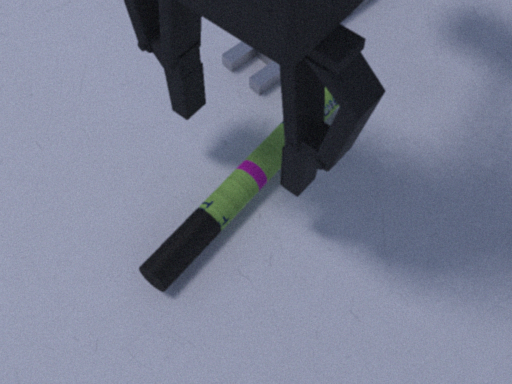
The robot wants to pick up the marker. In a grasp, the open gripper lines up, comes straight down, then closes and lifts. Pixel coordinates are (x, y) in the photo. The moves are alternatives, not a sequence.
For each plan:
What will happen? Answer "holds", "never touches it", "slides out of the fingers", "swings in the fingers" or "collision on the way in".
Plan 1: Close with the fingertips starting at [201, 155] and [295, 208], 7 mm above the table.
holds
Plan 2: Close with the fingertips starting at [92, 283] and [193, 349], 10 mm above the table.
never touches it
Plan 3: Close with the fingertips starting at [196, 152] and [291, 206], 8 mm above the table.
holds
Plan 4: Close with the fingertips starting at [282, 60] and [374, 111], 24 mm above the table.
never touches it
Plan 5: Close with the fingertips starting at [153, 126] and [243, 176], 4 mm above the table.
collision on the way in
